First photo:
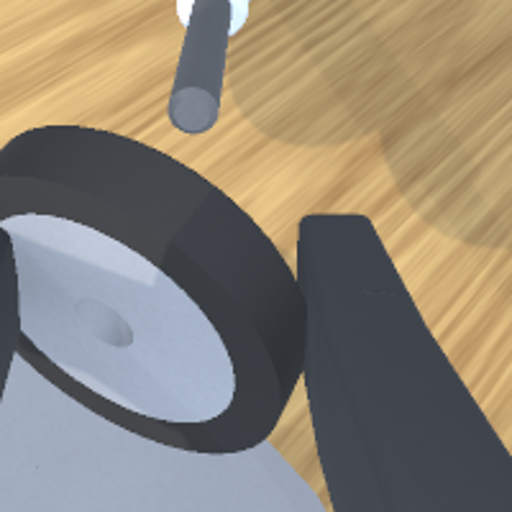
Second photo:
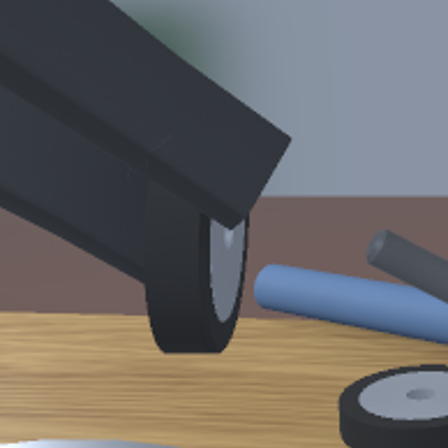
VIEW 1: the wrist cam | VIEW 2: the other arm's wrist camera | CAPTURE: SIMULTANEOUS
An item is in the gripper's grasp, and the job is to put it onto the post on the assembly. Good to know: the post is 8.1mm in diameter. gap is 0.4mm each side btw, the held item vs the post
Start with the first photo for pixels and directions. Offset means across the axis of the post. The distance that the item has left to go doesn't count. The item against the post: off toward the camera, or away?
away
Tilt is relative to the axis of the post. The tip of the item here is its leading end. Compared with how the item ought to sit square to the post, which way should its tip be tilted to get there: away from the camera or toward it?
Away from the camera
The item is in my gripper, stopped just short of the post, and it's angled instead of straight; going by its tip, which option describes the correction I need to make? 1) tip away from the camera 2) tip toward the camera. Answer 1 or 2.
1
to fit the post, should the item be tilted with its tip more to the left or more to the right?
left
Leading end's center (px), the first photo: (144, 264)
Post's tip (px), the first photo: (192, 114)
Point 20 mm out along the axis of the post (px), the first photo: (180, 177)
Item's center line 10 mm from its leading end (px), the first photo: (104, 321)
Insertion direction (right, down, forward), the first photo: [0.09, -0.33, 0.94]
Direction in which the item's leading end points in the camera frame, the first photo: [0.47, -0.55, 0.69]
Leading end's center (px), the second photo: (229, 228)
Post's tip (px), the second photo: (372, 243)
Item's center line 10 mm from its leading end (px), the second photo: (178, 227)
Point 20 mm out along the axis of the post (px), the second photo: (286, 199)
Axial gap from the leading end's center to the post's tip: 27 mm
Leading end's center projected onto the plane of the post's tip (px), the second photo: (349, 287)
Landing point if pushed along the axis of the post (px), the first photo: (165, 165)
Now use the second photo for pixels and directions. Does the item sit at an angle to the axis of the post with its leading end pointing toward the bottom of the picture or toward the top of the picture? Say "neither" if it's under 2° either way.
Up
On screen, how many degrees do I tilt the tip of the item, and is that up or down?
25.6°, down
